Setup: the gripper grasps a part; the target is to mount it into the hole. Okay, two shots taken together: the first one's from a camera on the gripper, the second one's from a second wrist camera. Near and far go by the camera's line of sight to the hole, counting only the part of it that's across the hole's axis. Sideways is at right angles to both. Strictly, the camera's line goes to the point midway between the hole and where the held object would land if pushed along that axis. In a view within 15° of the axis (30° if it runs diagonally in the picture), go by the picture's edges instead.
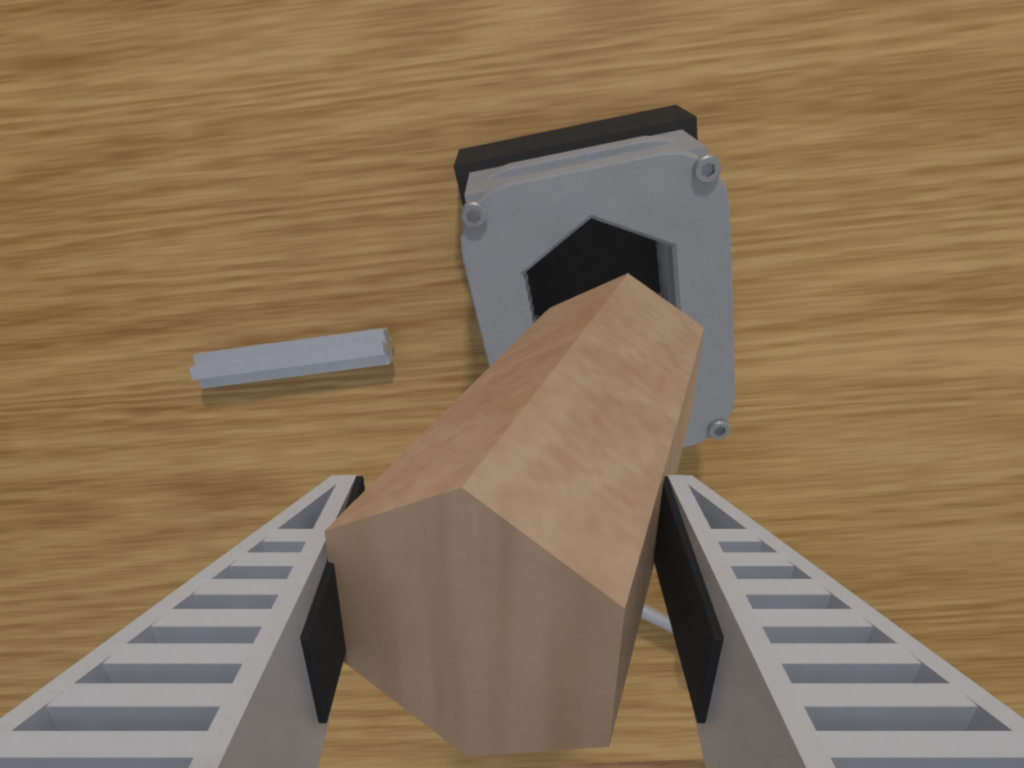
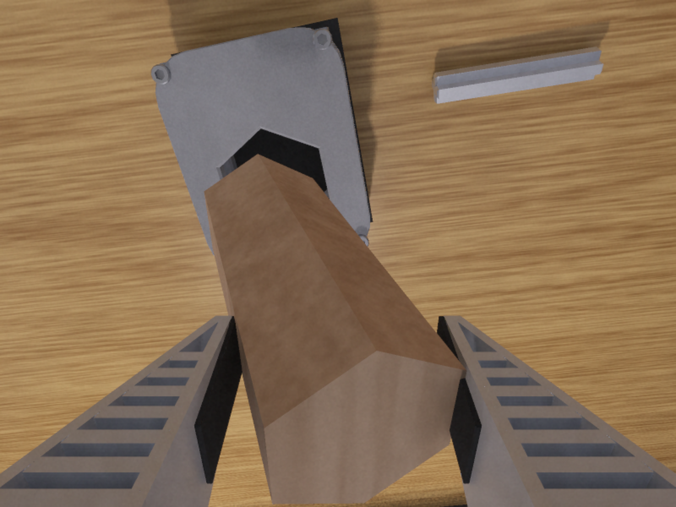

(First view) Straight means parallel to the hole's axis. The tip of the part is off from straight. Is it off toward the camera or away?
away
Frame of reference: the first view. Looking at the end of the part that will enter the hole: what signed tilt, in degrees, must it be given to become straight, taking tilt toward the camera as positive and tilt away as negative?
12°
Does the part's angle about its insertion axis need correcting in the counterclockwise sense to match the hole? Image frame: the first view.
Yes.
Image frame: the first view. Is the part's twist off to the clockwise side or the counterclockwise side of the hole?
clockwise
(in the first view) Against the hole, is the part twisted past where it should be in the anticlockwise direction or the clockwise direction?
clockwise
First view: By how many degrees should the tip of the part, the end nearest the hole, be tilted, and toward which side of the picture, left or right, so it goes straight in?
17° to the left
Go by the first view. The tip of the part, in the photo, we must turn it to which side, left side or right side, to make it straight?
left
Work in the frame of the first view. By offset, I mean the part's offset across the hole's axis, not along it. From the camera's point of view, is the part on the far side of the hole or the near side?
The far side
